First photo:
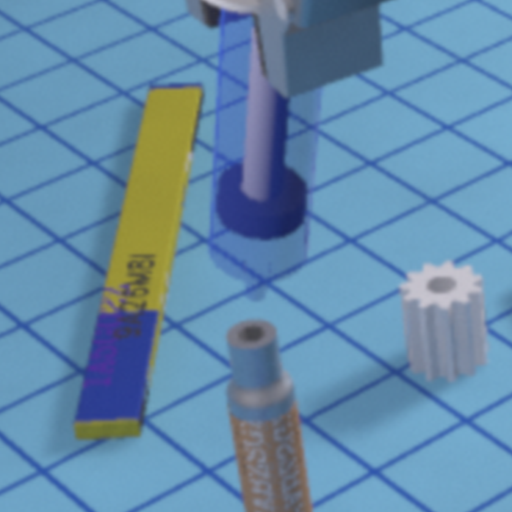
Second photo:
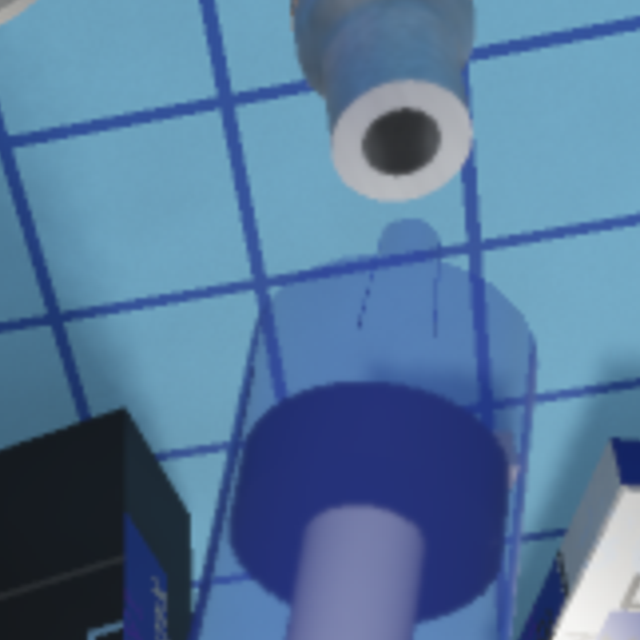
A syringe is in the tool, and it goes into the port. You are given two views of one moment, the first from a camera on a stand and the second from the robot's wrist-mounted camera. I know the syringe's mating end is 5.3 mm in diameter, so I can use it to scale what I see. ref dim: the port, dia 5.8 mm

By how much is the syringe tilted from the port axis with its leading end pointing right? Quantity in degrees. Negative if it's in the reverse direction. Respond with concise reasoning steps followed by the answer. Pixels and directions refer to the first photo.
Leading end at (255, 294)
50 mm back along its center line: (269, 97)
If it were straight, that would be at (222, 79)
The difference has a component of 43.2 px right
At about 5.35 px/mm, that's 43.2 / 5.35 = 8.1 mm
Its rear end leans asin(8.1 / 50) = 9° that way, so its leading end points left
Answer: -9
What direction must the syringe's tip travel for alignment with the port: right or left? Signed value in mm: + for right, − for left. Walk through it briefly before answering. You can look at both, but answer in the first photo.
Leading end at (255, 294), port at (251, 334)
Gap along the axis ≈ 9.0 mm
Pushed straight in, it lands at (260, 330)
Its miss has a component of 9.7 px right
Scale that way ≈ 4.97 px/mm
Offset = 9.7 / 4.97 = 2.0 mm
Answer: -2.0
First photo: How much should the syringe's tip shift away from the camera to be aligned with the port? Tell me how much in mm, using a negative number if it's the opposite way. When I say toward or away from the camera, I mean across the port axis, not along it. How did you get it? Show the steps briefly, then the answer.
The first photo: leading end at (255, 294), port at (251, 334)
The second photo: leading end at (410, 241), port at (401, 142)
Let g be the gap along the axis, d the offset away from the first photo's camera, and s the offset to the right in the first photo
s ≈ 2.0 mm
In the first photo it looks 7.8 mm out along the axis: 0.82 g + 0.57 d = 7.8
In the second photo it looks -0.4 mm across the axis (right is positive): 0.85 d - 0.53 s = -0.4
Solving: g = 9.0 mm, d = 0.8 mm
Answer: -0.8
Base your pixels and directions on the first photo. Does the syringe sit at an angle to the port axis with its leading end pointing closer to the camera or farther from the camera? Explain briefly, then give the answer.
If it were straight, the syringe would be seen about 56° from end-on
It's seen about 49° from end-on
Its rear end leans 56 - 49 = 7° closer to the camera, so its leading end points farther from the camera
Answer: Farther
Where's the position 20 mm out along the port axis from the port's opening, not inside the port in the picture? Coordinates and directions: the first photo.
(238, 252)
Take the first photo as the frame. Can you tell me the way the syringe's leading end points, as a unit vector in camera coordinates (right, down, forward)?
[-0.18, 0.73, 0.65]
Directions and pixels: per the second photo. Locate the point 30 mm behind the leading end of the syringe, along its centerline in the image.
(359, 570)
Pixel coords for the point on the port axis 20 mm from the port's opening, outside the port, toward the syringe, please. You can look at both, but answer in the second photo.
(428, 317)
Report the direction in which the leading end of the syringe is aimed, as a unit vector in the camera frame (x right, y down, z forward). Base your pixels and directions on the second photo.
[0.20, -0.83, 0.52]
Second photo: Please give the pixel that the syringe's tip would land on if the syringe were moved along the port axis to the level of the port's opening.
(399, 166)
